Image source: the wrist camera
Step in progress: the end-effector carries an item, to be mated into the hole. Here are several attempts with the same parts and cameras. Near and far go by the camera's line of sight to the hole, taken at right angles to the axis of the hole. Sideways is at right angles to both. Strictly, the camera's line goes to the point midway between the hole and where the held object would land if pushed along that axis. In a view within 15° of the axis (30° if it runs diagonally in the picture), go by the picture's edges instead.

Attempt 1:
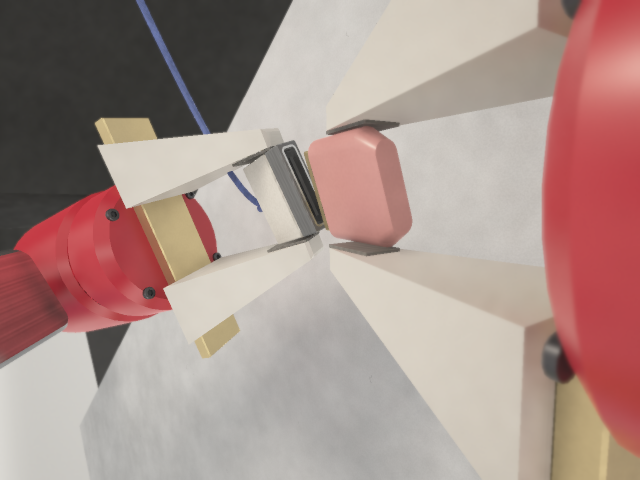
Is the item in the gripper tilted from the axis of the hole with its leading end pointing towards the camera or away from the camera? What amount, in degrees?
away, 17°
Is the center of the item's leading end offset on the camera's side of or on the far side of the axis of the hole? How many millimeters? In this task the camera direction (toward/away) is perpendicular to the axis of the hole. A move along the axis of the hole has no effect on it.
far side, 1 mm
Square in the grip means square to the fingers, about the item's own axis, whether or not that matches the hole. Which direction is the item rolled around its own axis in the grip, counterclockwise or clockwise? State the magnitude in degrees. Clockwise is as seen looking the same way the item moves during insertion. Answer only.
counterclockwise, 17°
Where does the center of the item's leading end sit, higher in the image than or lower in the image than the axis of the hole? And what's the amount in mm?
lower, 4 mm

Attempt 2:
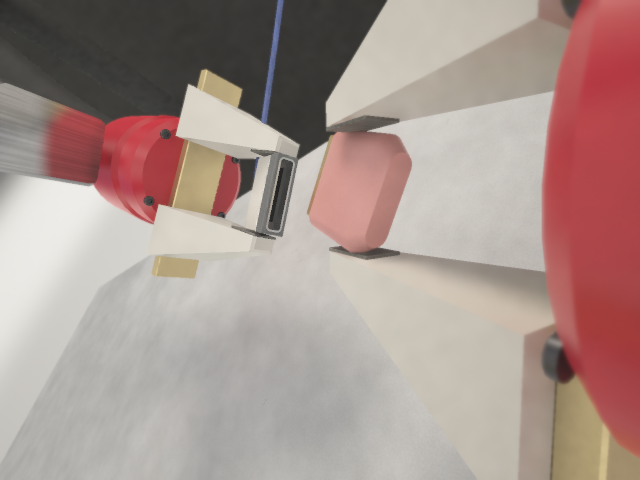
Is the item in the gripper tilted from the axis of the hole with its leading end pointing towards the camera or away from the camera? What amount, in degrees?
away, 3°
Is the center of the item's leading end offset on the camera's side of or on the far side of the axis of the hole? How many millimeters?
far side, 5 mm
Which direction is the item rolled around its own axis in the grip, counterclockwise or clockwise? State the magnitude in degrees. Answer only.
clockwise, 15°
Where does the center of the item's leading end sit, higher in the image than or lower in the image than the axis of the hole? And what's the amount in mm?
higher, 5 mm

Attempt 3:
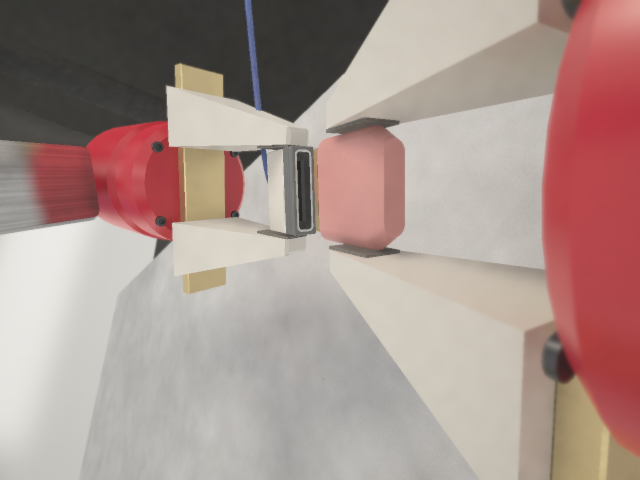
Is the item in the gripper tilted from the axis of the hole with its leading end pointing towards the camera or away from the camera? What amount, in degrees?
0°
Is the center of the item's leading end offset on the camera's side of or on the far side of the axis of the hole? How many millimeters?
0 mm
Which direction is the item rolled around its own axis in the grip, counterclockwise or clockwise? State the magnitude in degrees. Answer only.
0°
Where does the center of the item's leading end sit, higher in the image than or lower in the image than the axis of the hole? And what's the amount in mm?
0 mm

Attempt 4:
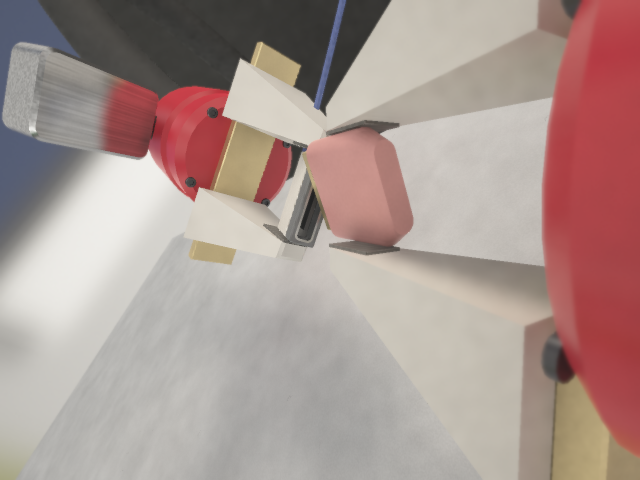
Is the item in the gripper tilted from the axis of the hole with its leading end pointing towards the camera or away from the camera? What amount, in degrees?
towards, 11°
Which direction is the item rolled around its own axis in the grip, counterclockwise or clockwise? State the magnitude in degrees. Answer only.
counterclockwise, 20°
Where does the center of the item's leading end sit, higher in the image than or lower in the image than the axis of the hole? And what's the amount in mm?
higher, 4 mm
